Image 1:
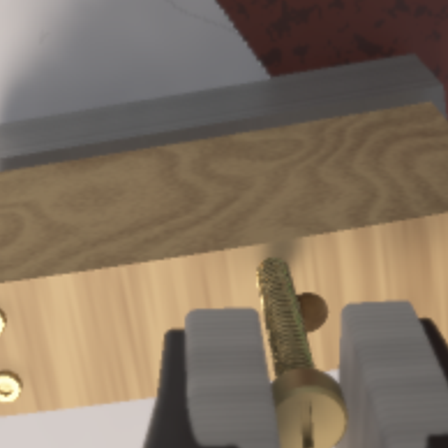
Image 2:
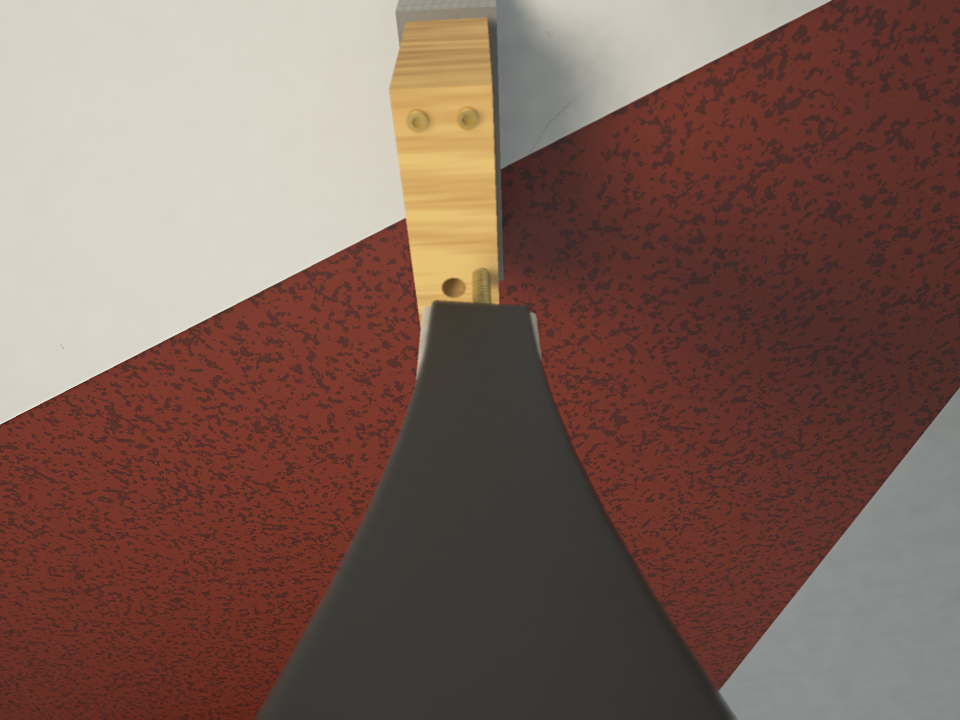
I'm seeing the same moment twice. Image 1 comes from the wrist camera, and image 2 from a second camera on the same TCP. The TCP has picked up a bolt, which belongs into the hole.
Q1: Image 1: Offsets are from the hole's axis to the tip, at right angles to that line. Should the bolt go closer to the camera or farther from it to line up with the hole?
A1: Farther
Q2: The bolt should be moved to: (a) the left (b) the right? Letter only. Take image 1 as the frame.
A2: b
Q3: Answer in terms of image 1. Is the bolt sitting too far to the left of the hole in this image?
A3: Yes
